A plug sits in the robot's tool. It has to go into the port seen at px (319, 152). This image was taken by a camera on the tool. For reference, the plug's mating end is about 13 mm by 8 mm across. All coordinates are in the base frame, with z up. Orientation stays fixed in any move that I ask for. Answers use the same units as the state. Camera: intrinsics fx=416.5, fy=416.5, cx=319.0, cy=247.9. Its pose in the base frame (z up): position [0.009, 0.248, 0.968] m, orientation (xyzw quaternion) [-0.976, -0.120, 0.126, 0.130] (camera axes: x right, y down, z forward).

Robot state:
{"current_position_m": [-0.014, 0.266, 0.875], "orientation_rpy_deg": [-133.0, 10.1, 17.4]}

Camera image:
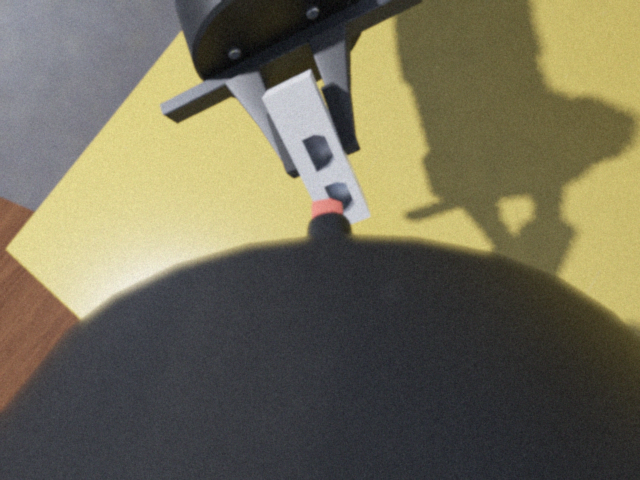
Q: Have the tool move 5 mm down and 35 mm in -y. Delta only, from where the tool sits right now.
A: [0.000, -0.035, -0.005]
